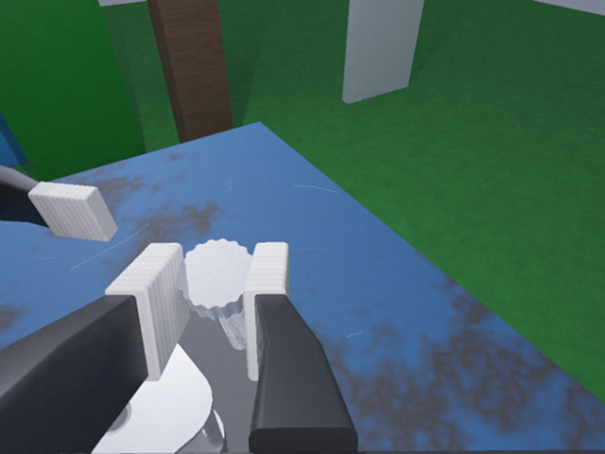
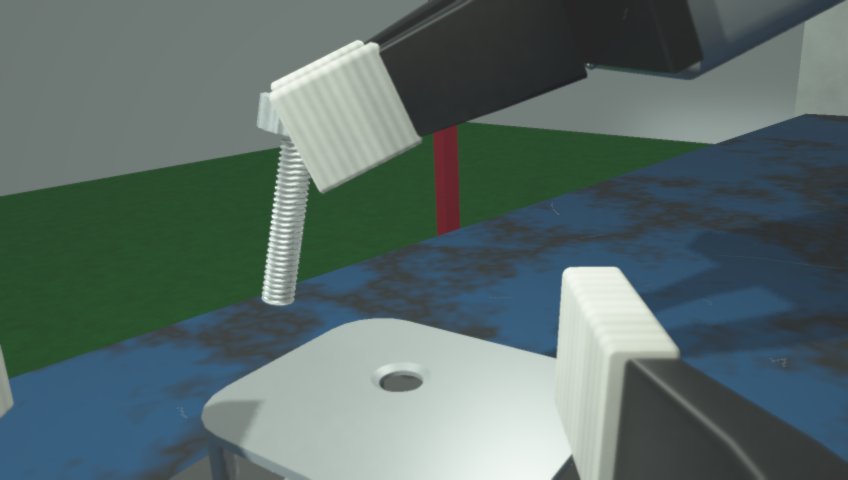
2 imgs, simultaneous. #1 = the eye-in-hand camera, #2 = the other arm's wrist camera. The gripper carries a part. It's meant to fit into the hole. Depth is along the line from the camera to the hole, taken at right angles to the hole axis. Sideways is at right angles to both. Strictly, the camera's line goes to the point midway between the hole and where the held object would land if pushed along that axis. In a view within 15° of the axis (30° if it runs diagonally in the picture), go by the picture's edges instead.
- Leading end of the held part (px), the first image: (241, 339)
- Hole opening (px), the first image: (111, 416)
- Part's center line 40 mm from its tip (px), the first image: (222, 287)
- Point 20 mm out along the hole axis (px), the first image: (87, 385)
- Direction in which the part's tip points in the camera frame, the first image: [0.00, 0.58, 0.82]
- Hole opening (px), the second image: (401, 376)
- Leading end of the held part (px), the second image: (277, 300)
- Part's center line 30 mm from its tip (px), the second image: (293, 180)
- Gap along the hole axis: 4.4 mm
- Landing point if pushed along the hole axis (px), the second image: (279, 317)
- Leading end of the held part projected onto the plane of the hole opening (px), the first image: (242, 345)

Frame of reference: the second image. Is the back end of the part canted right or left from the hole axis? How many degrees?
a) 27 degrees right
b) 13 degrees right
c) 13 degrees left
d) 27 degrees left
b

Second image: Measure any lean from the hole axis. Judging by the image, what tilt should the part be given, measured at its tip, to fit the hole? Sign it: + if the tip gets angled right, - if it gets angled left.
13°

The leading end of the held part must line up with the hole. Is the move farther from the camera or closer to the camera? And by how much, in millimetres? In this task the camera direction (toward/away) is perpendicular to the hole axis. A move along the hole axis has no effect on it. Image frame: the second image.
Closer, 37.1 mm

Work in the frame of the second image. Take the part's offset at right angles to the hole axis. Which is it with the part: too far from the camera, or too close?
Too far from the camera, 37.1 mm.

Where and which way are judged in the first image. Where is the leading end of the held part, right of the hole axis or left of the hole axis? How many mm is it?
Right, 44.9 mm

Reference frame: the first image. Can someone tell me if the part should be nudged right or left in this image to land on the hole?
It should be nudged left.
